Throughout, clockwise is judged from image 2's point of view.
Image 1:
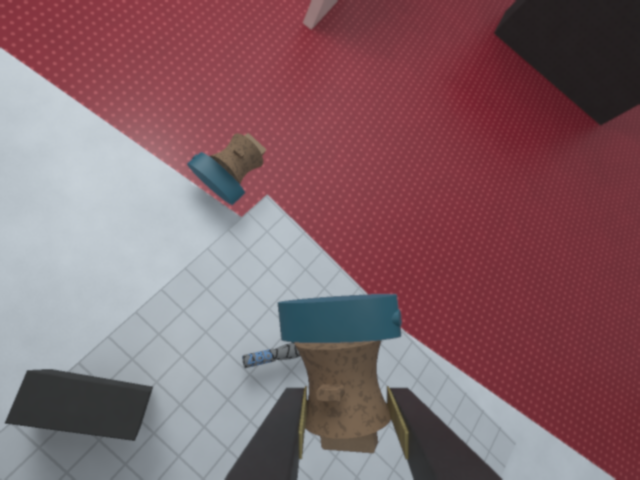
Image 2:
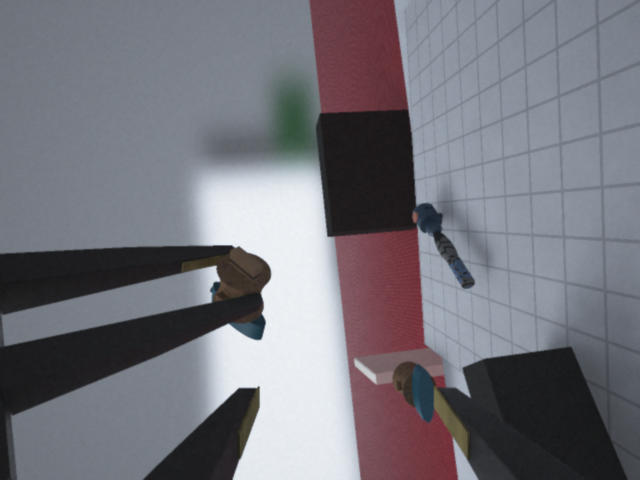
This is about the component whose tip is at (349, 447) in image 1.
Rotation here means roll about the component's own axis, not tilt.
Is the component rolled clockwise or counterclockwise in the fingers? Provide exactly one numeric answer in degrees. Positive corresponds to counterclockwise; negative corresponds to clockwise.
19

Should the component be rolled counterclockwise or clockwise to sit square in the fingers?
clockwise
